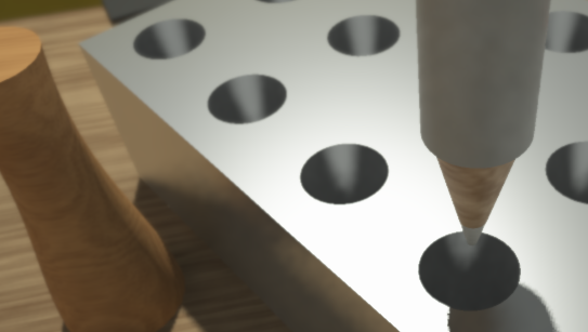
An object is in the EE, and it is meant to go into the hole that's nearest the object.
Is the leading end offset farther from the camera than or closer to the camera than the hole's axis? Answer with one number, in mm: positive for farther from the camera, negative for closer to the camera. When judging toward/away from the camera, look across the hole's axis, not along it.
6.3
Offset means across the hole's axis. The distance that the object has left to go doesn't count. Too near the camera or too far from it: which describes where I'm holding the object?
Too far from it.
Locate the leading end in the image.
x=471, y=242
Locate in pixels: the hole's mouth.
x=468, y=268
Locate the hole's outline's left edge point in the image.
x=417, y=266
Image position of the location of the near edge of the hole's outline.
x=467, y=310
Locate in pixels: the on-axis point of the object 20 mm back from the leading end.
x=475, y=162
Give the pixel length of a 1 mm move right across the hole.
5.6
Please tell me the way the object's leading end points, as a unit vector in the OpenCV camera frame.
[0.05, 0.65, 0.76]
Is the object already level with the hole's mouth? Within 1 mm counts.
Yes
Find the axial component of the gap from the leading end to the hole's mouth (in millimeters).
0.1
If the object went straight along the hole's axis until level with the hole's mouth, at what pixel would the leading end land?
x=471, y=242
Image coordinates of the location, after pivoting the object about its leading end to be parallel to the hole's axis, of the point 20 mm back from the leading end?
x=475, y=162
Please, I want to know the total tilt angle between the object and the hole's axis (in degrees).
0
